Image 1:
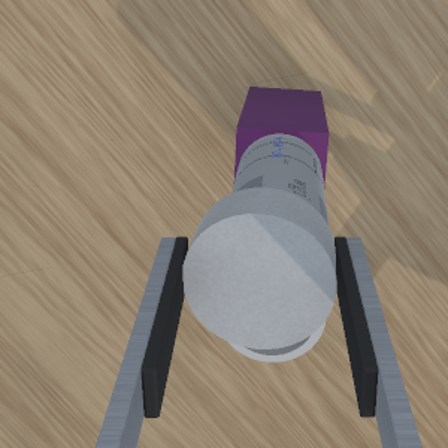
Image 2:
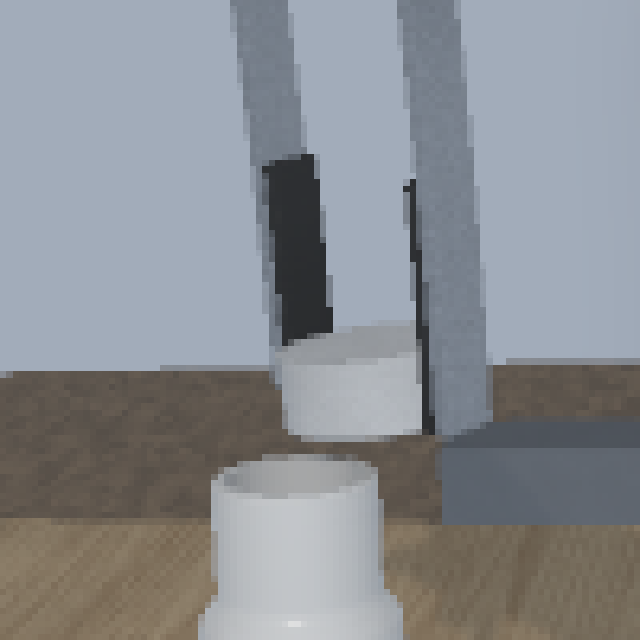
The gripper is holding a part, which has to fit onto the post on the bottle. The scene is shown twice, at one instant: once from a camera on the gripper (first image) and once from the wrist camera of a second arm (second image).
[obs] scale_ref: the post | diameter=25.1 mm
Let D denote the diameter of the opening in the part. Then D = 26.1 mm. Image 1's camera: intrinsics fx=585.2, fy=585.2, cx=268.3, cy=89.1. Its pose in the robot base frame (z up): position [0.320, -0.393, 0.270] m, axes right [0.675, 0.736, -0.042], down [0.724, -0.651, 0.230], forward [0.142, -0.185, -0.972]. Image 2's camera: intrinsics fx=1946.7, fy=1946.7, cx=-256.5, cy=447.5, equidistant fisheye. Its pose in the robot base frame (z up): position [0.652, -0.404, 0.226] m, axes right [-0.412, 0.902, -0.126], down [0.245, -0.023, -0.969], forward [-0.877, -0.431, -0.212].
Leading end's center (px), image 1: (264,251)
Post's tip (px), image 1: (270,316)
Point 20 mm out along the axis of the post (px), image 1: (266,378)
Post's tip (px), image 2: (293,475)
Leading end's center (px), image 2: (381,416)
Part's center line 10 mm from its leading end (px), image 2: (373,351)
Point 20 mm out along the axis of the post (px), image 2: (284,341)
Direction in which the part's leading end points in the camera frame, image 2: [0.19, 0.97, 0.18]
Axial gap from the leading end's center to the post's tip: 5.1 mm
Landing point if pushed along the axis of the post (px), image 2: (383,449)
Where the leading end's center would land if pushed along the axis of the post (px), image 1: (265,239)

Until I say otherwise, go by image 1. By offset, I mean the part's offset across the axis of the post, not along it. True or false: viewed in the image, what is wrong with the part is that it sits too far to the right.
False

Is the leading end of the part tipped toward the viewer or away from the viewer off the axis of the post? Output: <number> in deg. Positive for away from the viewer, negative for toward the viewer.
-3

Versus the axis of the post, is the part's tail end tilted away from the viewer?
Yes

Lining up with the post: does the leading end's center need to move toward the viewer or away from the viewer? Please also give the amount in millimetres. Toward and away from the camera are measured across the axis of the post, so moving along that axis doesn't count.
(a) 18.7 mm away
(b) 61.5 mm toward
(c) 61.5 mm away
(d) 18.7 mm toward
a

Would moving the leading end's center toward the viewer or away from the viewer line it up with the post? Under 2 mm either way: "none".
Away

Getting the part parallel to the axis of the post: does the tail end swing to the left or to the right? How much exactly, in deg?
Right, 3°

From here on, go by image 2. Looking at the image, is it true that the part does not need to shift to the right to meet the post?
Yes

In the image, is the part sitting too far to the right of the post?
Yes

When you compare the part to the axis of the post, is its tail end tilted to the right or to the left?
Left
